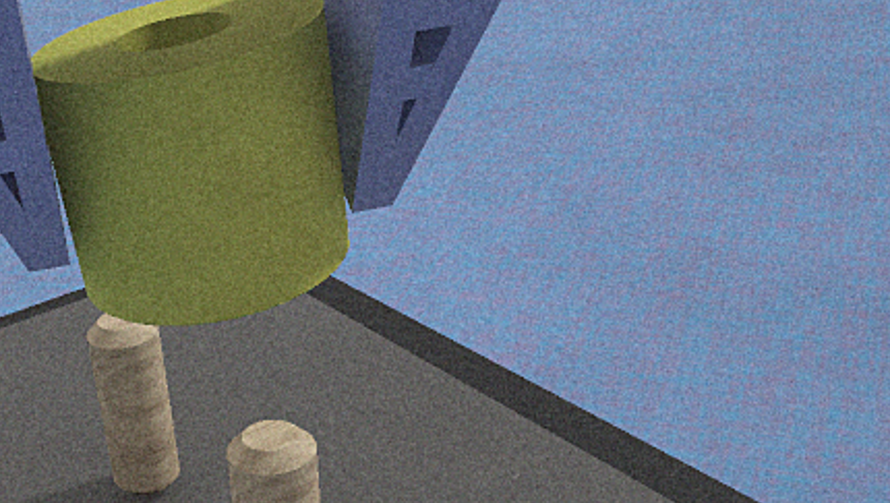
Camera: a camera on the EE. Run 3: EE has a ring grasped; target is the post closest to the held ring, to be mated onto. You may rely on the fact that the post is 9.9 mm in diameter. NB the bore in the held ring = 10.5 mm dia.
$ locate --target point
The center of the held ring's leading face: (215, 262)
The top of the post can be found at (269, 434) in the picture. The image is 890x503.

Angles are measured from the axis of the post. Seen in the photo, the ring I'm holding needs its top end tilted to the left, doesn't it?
No
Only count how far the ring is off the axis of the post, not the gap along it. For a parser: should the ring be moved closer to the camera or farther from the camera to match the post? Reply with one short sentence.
It should be moved farther from the camera.
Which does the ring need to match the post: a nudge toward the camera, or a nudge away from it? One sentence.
It needs a nudge away from the camera.
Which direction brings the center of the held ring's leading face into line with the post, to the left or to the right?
Right
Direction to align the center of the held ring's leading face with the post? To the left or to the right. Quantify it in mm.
Right, 4 mm
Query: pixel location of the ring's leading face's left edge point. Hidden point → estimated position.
(86, 285)
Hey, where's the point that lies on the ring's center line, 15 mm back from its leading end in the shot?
(187, 110)
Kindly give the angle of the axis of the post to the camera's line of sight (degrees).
57°
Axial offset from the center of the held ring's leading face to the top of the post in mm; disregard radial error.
22 mm
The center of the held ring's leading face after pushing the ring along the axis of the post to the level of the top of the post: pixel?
(236, 446)
